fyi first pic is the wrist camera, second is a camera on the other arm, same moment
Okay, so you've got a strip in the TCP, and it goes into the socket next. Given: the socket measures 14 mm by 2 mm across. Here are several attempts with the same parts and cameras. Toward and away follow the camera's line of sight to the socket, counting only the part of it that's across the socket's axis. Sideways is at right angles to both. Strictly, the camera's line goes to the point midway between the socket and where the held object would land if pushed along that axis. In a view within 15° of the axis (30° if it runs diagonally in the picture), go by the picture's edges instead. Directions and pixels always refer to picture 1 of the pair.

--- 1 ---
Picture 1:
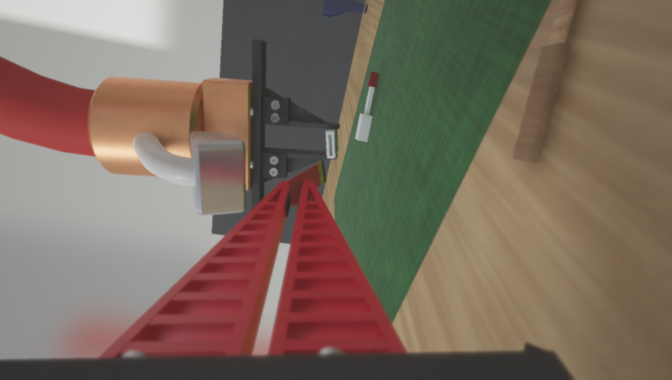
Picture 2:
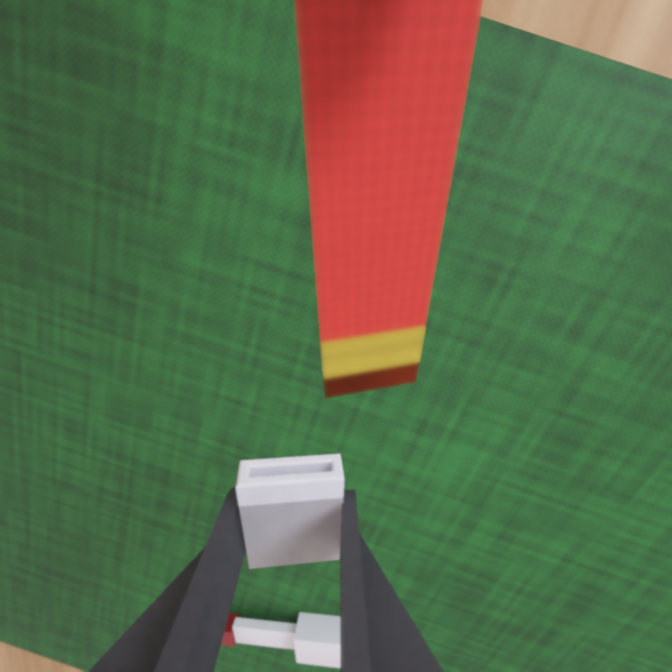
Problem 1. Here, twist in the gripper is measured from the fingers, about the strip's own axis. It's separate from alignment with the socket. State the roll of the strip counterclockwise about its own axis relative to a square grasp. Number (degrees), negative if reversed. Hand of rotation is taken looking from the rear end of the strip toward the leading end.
7
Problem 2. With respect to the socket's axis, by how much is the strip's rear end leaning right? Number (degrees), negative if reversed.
-12
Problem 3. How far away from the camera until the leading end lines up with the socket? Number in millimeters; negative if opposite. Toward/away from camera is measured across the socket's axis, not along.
-11.8
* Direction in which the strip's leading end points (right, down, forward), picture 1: [0.27, -0.25, 0.93]
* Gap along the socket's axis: 18.4 mm

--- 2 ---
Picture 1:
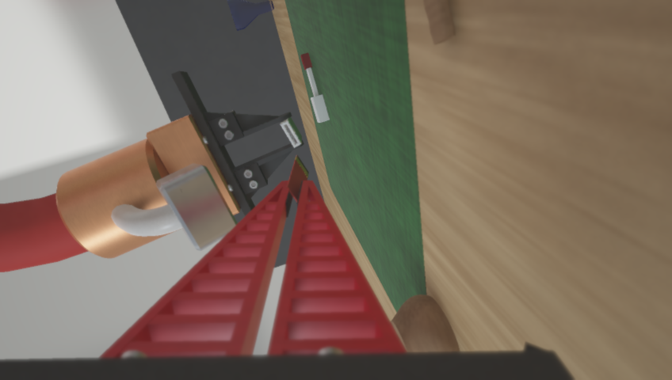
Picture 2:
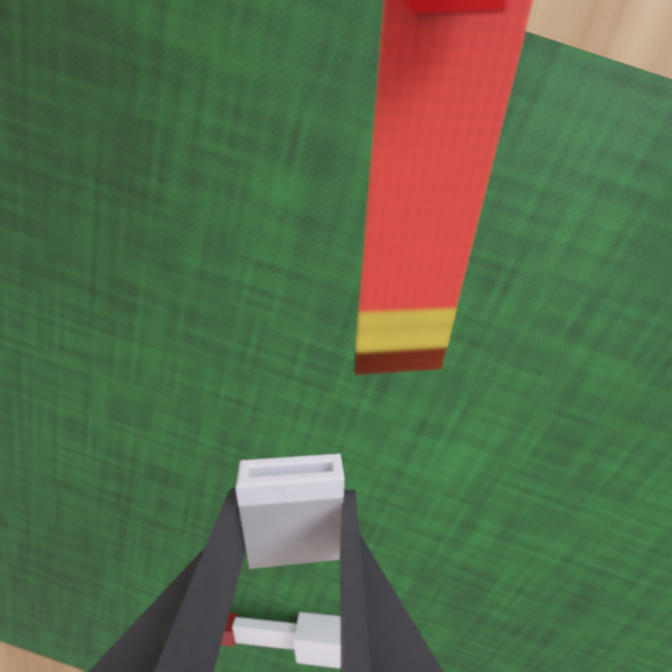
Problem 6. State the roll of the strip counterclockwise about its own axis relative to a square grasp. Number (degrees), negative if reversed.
30
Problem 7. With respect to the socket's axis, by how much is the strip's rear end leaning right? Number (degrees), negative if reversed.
-3
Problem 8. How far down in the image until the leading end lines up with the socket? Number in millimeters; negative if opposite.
-14.4
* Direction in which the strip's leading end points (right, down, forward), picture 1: [-0.01, -0.37, 0.93]
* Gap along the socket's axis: 19.6 mm

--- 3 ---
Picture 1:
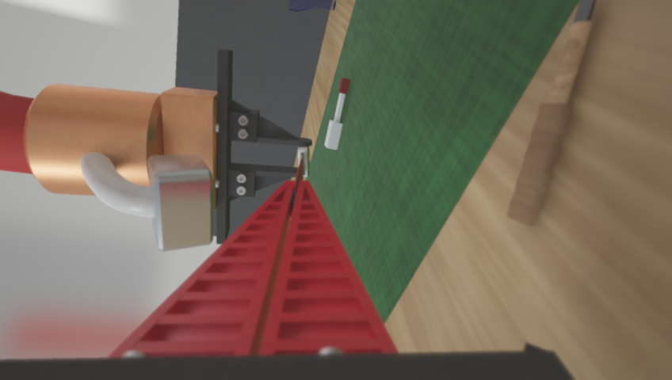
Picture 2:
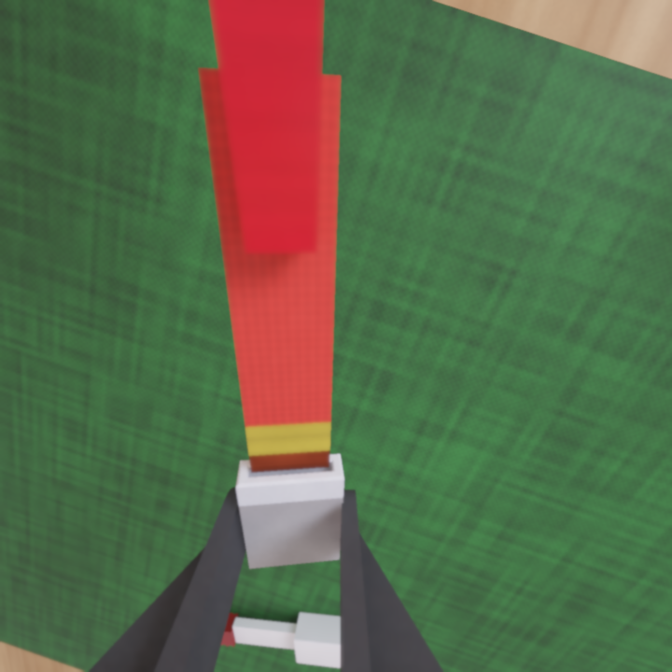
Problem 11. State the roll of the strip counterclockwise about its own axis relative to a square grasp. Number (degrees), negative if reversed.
0
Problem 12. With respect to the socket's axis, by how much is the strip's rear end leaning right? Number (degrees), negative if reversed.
0
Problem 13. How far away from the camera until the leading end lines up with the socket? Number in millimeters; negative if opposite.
0.0
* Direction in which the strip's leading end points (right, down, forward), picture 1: [-0.01, -0.37, 0.93]
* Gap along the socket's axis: 0.1 mm

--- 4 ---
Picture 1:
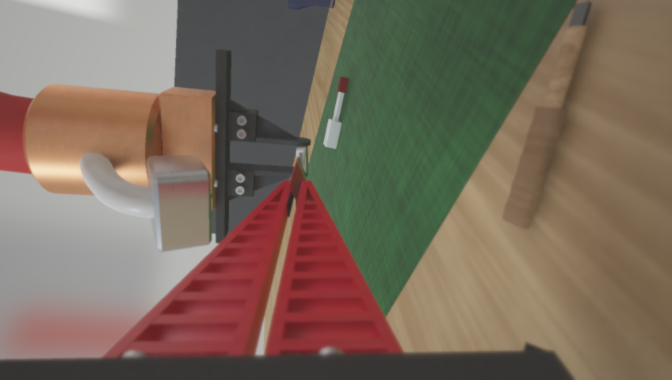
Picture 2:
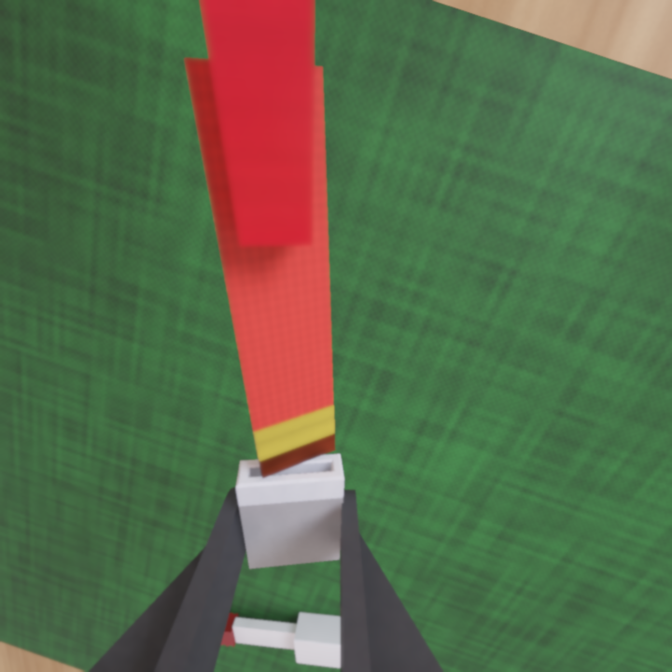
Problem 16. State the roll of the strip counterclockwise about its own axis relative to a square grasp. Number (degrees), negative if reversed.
20
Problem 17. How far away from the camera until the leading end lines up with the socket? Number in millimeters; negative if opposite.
-1.3
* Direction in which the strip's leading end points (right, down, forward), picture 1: [-0.02, -0.33, 0.94]
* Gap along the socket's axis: 1.0 mm

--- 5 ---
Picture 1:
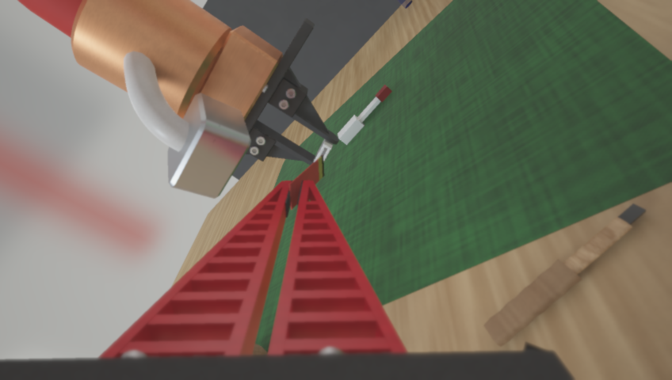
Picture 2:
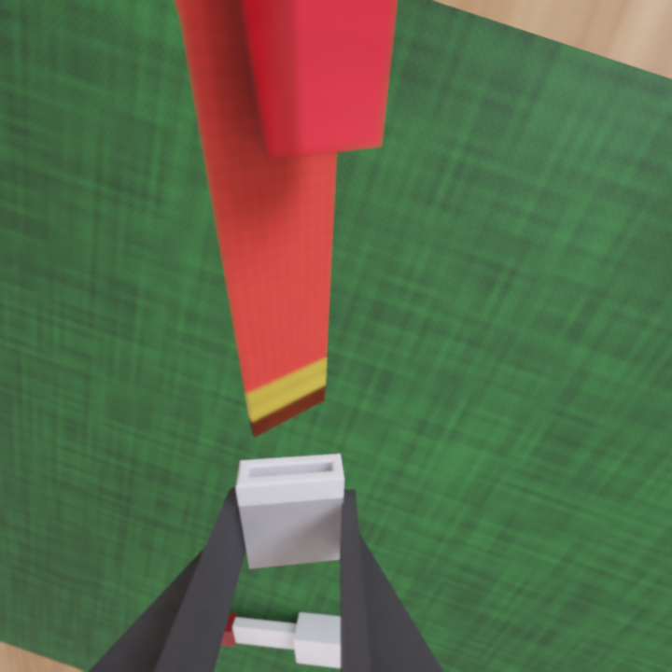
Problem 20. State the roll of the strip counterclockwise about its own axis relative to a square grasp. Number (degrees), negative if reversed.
1
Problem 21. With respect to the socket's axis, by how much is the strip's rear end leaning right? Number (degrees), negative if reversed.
-11
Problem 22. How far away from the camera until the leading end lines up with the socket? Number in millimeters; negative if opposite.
-0.6
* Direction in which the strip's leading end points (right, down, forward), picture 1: [0.26, -0.34, 0.90]
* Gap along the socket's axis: 9.3 mm

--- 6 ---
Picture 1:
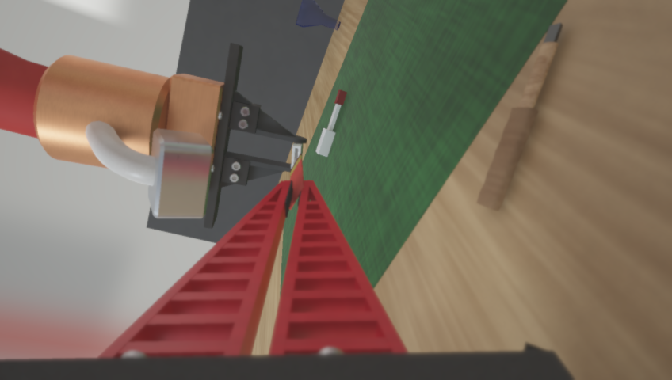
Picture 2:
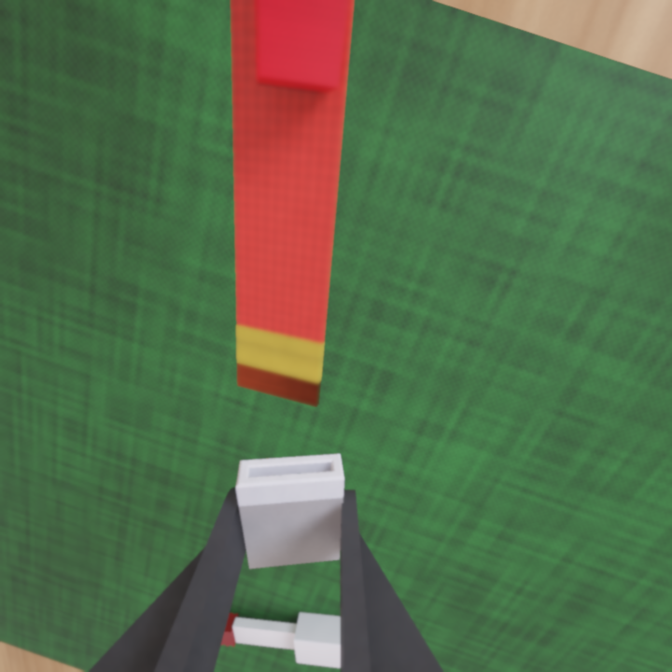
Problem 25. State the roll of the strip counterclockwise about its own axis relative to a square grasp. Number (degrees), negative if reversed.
-32
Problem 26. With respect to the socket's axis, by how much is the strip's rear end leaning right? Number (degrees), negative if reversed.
5
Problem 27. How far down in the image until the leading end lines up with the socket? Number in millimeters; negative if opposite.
1.4
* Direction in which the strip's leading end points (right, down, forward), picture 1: [-0.11, -0.39, 0.91]
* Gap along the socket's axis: 15.0 mm
